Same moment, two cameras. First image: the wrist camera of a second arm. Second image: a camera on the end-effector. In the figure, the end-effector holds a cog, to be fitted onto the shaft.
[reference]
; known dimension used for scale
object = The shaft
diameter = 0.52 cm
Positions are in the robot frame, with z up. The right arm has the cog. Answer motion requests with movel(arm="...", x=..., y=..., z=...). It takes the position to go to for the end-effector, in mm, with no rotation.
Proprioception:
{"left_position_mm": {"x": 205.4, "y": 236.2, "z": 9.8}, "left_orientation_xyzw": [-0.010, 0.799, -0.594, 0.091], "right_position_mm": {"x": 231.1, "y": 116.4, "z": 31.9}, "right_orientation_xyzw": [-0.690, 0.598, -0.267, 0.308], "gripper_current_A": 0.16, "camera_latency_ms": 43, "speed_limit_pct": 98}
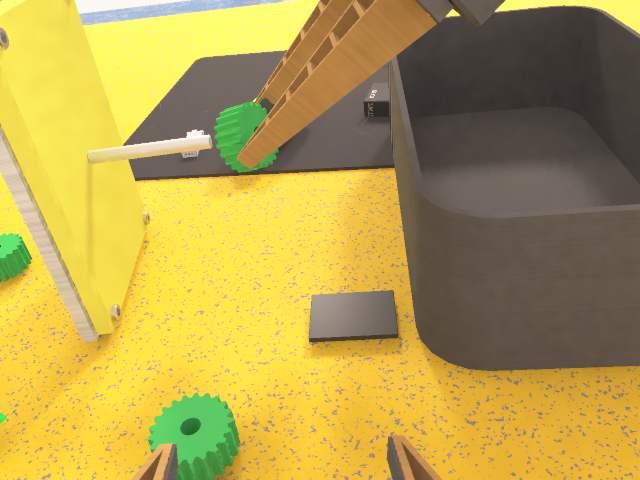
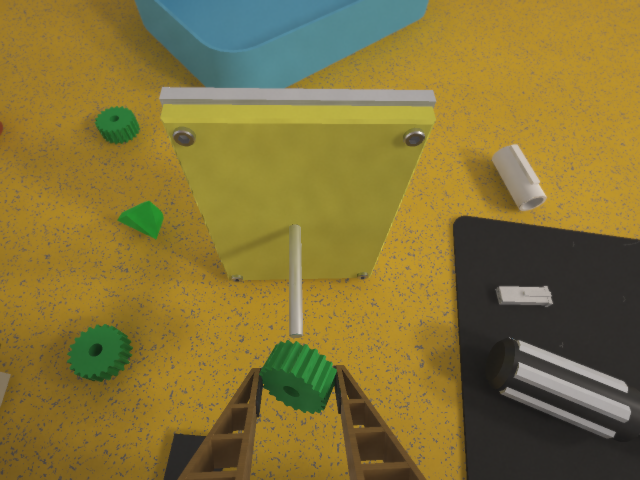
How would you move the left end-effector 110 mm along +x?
movel(arm="left", x=315.4, y=236.2, z=9.8)
